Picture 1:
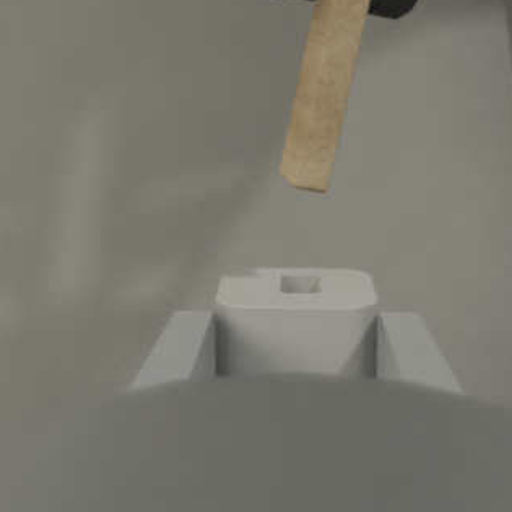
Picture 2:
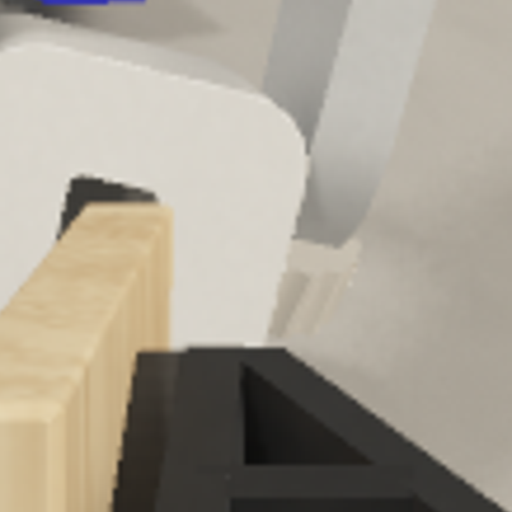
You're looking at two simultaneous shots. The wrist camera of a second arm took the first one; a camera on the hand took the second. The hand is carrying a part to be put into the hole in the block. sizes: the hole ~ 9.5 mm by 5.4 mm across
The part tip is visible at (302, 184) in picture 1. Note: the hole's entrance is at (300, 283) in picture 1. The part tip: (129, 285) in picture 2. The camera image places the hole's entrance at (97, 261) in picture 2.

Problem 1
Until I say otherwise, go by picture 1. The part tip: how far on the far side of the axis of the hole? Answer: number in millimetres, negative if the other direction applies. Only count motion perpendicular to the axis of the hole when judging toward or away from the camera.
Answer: -1.5
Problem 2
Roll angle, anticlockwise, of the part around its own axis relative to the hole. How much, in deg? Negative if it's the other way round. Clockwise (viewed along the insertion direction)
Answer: +13.4
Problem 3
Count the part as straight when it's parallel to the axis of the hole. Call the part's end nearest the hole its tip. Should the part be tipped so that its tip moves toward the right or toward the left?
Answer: Its tip should move toward the right.
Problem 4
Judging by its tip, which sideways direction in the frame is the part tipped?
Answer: Left
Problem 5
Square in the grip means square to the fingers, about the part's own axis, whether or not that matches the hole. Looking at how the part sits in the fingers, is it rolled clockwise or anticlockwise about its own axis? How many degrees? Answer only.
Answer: clockwise, 1.2 degrees
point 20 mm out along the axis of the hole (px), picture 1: (302, 135)
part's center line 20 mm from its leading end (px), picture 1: (335, 32)
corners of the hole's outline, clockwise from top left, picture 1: (281, 275), (320, 275), (321, 293), (280, 292)
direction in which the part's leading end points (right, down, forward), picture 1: [-0.20, 0.96, 0.21]
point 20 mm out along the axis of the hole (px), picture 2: (137, 337)
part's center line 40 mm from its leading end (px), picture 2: (42, 443)
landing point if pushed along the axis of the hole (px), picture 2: (102, 237)
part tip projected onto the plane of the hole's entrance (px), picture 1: (301, 286)
